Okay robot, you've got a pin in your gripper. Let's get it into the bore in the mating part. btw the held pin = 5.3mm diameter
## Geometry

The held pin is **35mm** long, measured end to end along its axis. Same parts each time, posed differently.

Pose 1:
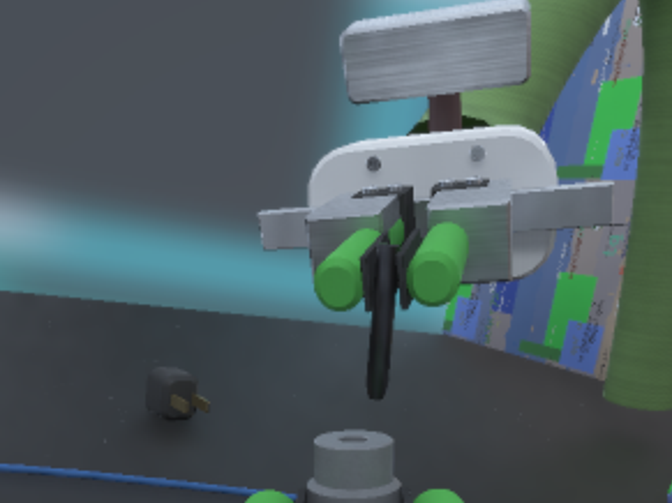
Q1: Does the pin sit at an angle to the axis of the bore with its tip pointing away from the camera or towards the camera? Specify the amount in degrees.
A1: Away, 5°
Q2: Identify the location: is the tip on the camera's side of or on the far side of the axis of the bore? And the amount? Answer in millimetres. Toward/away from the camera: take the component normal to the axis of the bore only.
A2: Far side, 25.7 mm
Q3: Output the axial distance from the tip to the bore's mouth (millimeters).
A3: 3.9 mm

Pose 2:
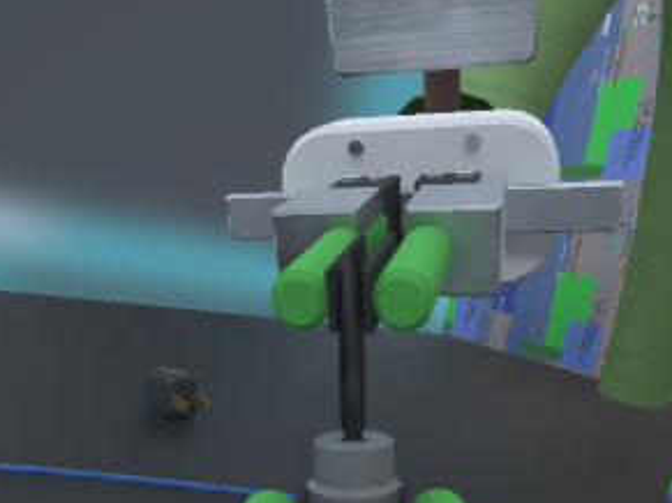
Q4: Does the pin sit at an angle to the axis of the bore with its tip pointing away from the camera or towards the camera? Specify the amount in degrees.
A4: 0°
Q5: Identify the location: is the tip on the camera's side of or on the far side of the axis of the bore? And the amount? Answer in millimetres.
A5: 0.0 mm
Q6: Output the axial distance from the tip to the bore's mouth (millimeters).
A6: 0.1 mm

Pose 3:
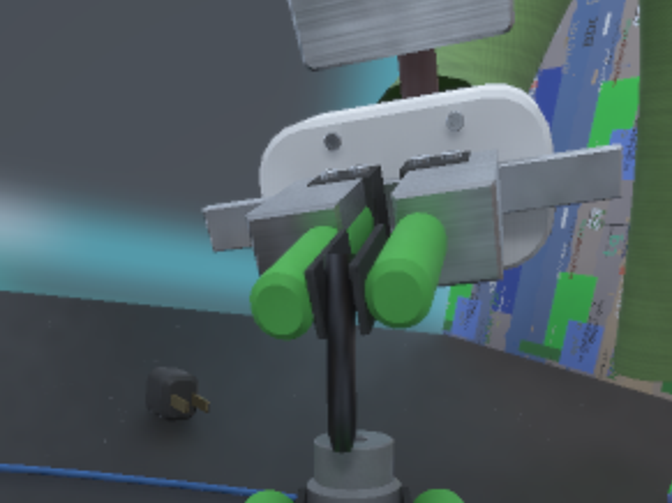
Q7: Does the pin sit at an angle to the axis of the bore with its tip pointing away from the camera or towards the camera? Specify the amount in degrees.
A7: Away, 1°
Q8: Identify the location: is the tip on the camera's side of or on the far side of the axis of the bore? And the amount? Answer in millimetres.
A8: Camera's side, 11.5 mm
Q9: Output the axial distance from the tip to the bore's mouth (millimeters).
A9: 0.5 mm

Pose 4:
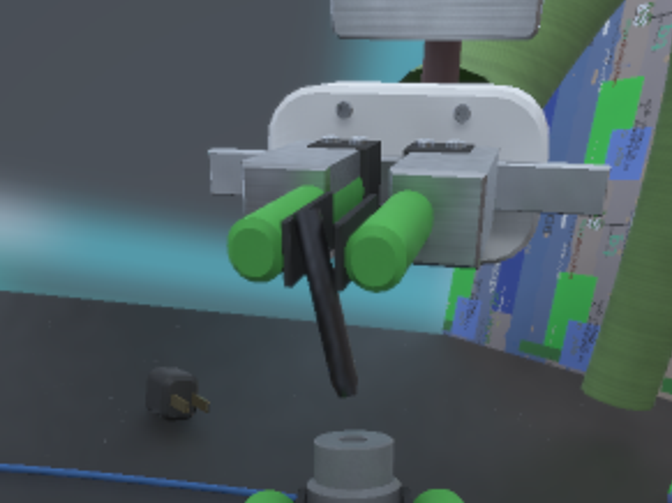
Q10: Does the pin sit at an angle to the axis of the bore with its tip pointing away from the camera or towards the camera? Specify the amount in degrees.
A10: Towards, 3°
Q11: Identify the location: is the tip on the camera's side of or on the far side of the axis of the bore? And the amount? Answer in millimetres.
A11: Camera's side, 3.2 mm
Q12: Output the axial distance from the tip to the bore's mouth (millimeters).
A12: 9.2 mm

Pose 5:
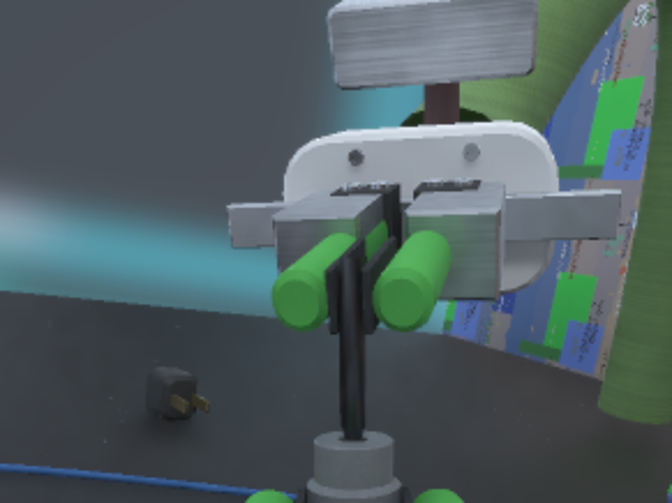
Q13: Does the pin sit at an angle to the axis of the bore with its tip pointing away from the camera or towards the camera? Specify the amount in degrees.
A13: 0°
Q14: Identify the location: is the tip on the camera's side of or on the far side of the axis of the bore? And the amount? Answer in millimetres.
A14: 0.0 mm
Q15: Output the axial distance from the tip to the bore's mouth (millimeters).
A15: 0.1 mm
